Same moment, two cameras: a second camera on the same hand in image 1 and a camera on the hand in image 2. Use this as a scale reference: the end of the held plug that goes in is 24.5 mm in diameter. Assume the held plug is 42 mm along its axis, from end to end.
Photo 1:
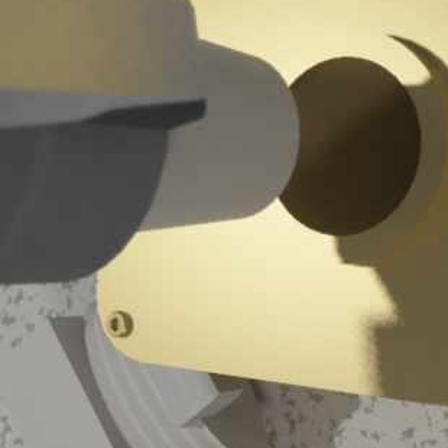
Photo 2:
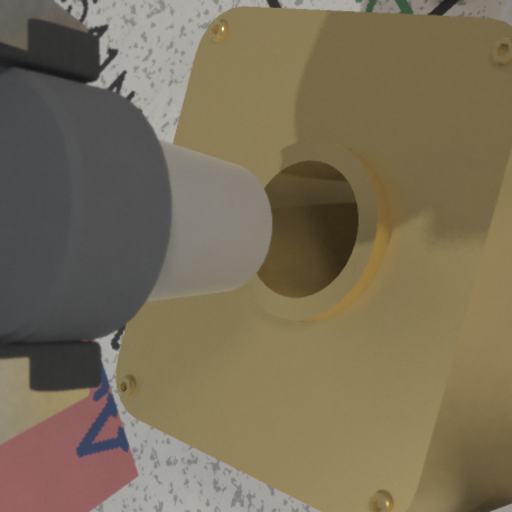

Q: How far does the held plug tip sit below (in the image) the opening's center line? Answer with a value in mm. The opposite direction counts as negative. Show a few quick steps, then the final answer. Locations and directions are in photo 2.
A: Tip at [222, 227], opening at [300, 228]
Gap along the axis ≈ 20.0 mm
Pushed straight in, it lands at [299, 247]
Its miss has a component of 18.7 px toward the bottom of the picture
Scale that way ≈ 5.61 px/mm
Offset = 18.7 / 5.61 = 3.3 mm
Final answer: 3.3

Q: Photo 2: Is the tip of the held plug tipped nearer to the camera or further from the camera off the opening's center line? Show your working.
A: If it were straight, the held plug would be seen about 45° from end-on
It's seen about 43° from end-on
Its rear end leans 45 - 43 = 2° nearer to the camera, so its tip points further from the camera
Final answer: Further

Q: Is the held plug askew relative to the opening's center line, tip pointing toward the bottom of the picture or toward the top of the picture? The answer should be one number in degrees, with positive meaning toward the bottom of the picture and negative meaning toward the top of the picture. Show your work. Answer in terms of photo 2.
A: Tip at [222, 227]
30 mm back along its center line: [70, 213]
If it were straight, that would be at [70, 187]
The difference has a component of 25.3 px toward the bottom of the picture
At about 7.43 px/mm, that's 25.3 / 7.43 = 3.4 mm
Its rear end leans asin(3.4 / 30) = 7° that way, so its tip points toward the top of the picture
Final answer: -7
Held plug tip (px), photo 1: [235, 136]
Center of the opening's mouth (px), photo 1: [340, 146]
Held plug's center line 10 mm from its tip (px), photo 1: [177, 131]
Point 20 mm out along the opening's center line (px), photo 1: [257, 131]
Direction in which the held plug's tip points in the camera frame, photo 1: [0.60, 0.00, 0.80]
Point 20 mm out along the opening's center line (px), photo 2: [224, 206]
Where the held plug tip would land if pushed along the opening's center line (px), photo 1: [319, 150]
